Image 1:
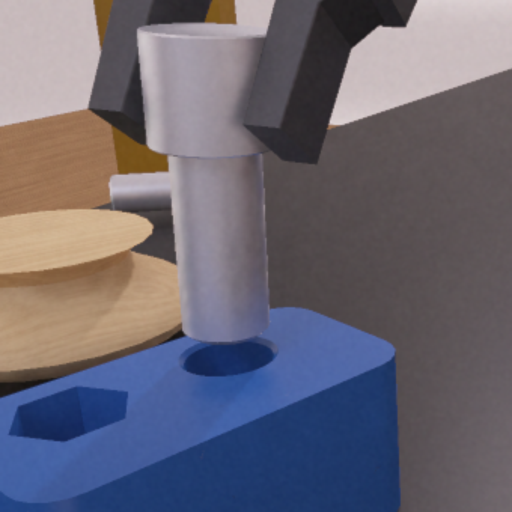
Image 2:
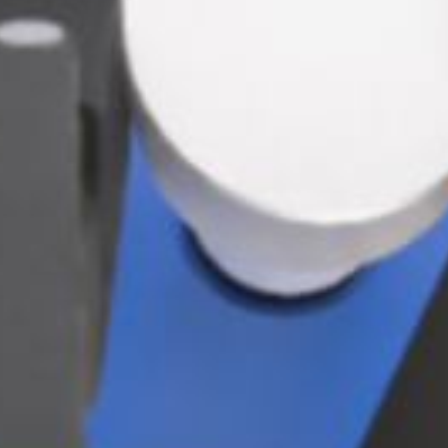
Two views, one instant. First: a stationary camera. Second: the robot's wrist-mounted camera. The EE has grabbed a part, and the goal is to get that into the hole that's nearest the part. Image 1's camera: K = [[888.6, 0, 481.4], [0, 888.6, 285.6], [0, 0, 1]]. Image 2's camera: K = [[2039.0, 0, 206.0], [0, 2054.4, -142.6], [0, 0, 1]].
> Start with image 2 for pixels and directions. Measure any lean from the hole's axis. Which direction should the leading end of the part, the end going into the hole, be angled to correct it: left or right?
left
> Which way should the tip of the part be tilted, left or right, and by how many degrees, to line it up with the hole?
Left, 2 degrees
